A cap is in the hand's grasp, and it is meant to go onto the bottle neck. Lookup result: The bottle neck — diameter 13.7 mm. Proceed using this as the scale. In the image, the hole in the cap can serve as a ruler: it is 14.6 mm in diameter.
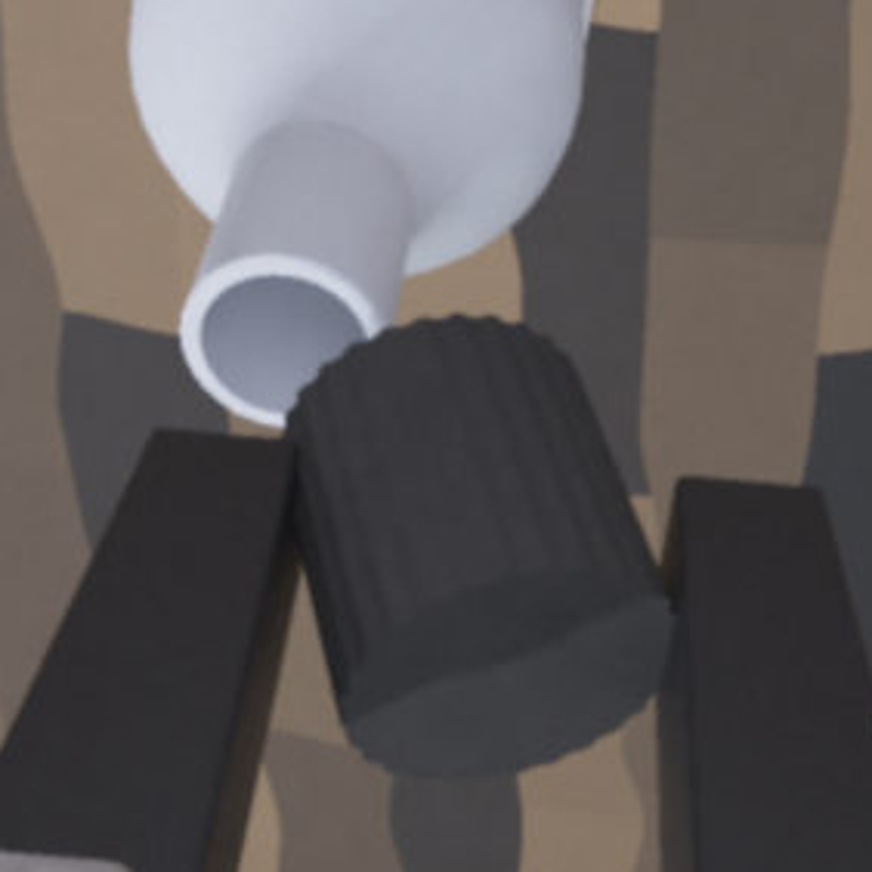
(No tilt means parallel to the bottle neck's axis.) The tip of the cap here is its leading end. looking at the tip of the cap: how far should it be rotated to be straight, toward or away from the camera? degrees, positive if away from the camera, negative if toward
+4.8°
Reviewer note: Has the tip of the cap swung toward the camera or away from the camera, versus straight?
The tip has swung 4.8° toward the camera.
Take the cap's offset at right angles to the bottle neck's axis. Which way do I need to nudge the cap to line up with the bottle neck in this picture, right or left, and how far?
Left, 10.2 mm
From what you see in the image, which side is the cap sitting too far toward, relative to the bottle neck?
The right
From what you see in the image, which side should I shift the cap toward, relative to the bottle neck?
The left
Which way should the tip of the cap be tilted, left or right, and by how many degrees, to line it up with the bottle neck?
Right, 19.1 degrees
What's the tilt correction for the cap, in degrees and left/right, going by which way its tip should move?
19.1° right
